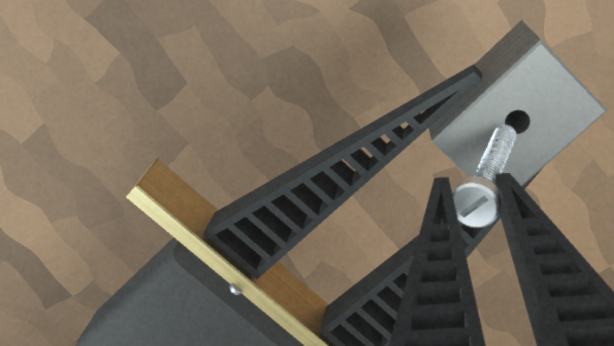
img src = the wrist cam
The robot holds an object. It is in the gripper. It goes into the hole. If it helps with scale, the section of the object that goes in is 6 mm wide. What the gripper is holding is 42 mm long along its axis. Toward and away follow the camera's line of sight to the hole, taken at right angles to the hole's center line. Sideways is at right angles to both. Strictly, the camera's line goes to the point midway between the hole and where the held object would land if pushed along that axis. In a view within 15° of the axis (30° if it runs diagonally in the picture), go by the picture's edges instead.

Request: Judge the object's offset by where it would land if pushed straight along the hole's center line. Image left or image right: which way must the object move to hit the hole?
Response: Image right
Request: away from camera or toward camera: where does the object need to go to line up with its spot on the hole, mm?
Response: toward camera, 1 mm
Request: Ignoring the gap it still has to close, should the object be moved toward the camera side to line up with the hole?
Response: Yes
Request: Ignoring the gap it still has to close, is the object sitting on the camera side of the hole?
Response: No
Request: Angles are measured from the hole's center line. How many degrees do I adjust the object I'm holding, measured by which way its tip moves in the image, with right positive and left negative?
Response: -18.8°
